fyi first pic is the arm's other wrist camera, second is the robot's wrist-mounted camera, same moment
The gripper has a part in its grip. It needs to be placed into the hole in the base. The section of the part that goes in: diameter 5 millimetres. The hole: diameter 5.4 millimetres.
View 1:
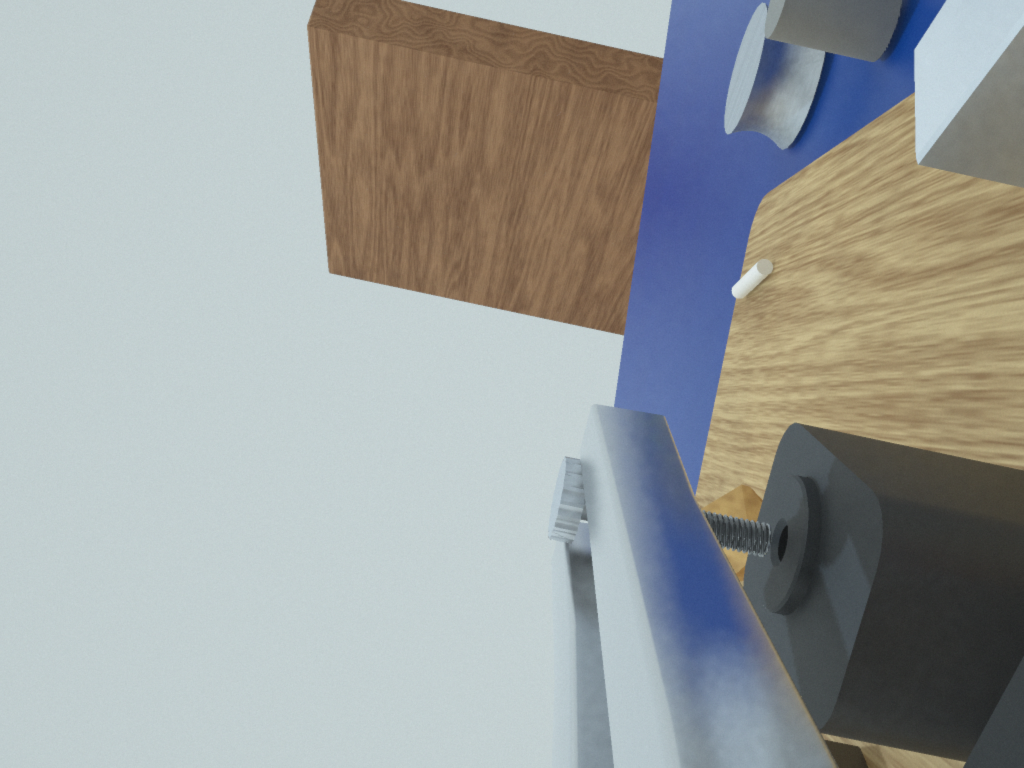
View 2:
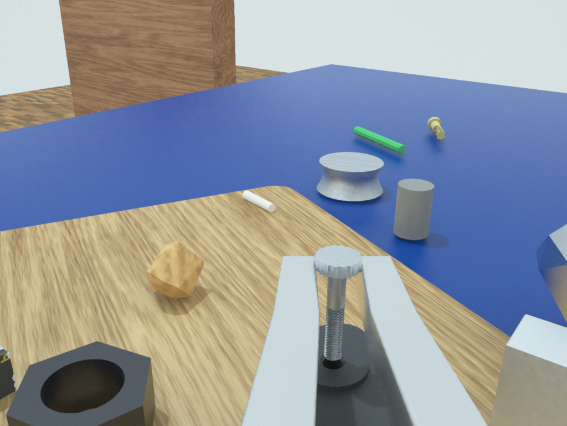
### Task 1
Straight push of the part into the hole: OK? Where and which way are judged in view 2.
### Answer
Yes. It's lined up and straight, so slide it straight in.

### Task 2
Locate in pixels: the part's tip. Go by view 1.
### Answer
[766, 540]

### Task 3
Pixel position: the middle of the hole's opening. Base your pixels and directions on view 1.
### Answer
[779, 542]

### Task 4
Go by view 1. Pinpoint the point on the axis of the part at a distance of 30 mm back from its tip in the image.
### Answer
[562, 498]

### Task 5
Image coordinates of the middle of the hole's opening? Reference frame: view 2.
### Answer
[332, 360]

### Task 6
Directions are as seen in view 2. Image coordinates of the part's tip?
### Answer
[332, 355]

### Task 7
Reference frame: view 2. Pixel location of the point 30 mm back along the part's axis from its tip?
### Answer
[338, 258]

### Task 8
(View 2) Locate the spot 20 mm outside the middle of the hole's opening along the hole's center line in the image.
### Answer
[336, 298]

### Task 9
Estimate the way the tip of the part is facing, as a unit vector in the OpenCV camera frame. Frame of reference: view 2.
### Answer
[-0.01, 0.92, 0.40]

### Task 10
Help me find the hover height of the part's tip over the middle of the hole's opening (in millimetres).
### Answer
1.9 mm

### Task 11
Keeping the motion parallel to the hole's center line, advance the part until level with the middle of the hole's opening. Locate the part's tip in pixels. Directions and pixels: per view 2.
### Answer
[332, 361]

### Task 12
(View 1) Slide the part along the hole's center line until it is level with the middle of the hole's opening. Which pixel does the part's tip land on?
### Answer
[779, 543]
